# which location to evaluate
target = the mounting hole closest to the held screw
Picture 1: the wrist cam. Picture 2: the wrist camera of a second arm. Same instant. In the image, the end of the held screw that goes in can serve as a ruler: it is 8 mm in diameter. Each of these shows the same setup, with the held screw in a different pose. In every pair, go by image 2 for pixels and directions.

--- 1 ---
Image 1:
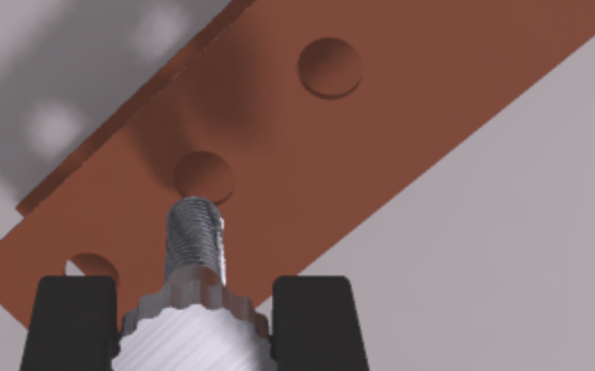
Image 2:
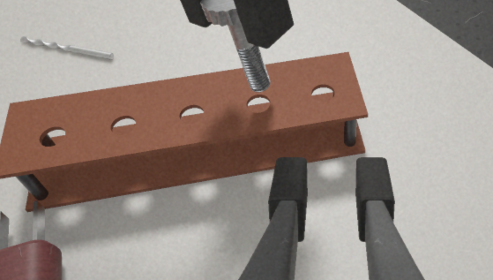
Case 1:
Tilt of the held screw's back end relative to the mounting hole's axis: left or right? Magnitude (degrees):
7° left

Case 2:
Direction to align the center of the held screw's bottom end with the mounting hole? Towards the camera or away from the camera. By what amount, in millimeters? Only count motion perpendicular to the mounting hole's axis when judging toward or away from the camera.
2 mm towards
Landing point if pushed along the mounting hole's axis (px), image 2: (262, 98)

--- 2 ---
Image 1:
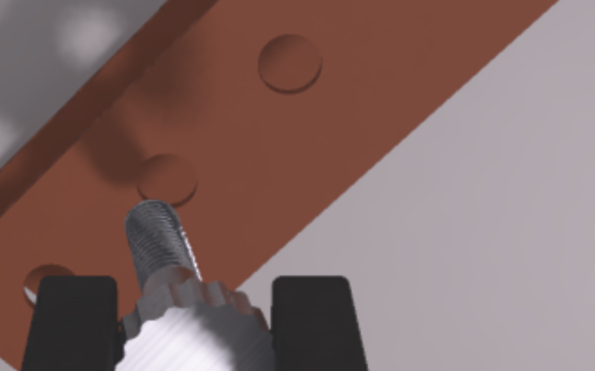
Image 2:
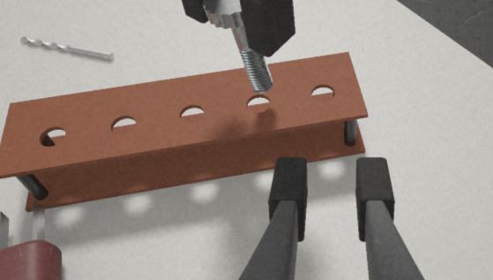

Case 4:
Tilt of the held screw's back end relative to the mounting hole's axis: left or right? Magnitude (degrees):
7° left

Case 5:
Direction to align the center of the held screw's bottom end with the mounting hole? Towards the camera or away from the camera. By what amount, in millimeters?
0 mm
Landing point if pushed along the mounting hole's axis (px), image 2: (265, 102)

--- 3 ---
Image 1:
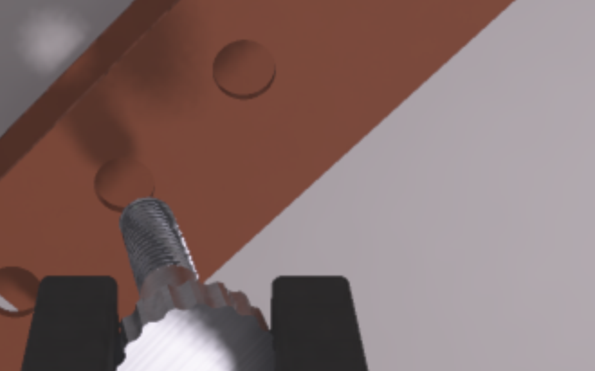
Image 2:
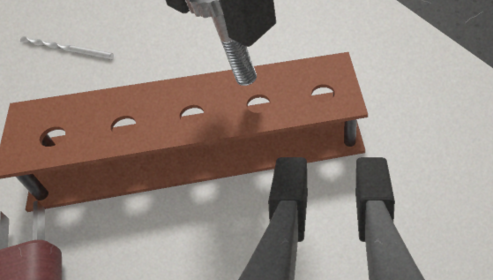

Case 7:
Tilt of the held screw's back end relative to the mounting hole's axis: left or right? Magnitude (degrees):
7° left

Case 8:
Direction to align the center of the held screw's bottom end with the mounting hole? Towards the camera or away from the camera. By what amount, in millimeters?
3 mm towards
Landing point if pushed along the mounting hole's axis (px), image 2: (251, 99)
